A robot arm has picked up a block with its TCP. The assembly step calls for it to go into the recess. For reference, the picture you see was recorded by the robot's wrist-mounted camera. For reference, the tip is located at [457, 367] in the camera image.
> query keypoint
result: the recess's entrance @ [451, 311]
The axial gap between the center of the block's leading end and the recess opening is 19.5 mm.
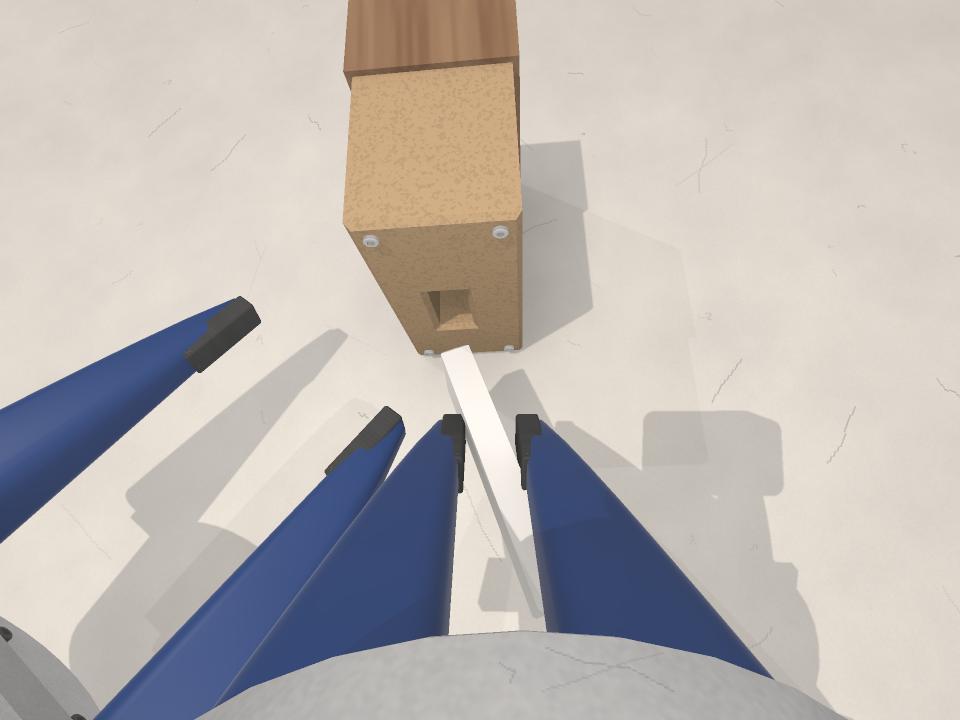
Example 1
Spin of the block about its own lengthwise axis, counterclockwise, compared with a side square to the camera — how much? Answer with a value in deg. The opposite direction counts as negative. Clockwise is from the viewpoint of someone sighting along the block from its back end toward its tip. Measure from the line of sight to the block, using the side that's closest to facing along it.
-6
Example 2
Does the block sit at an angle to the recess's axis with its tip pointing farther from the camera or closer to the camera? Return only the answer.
farther
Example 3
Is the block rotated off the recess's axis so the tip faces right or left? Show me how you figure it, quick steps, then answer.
Tip at [457, 367]
50 mm back along its center line: [515, 516]
If it were straight, that would be at [459, 532]
The difference has a component of 54.5 px right
At about 3.56 px/mm, that's 54.5 / 3.56 = 15.3 mm
Its back end leans asin(15.3 / 50) = 18° that way, so its tip points left
=> left
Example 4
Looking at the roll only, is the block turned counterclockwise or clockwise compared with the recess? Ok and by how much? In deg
clockwise, 5 degrees
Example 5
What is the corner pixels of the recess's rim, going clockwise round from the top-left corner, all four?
[426, 294], [465, 291], [473, 326], [440, 328]
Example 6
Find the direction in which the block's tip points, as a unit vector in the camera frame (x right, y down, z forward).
[-0.34, -0.81, 0.48]
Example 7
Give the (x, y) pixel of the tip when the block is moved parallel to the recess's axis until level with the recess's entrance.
[456, 311]
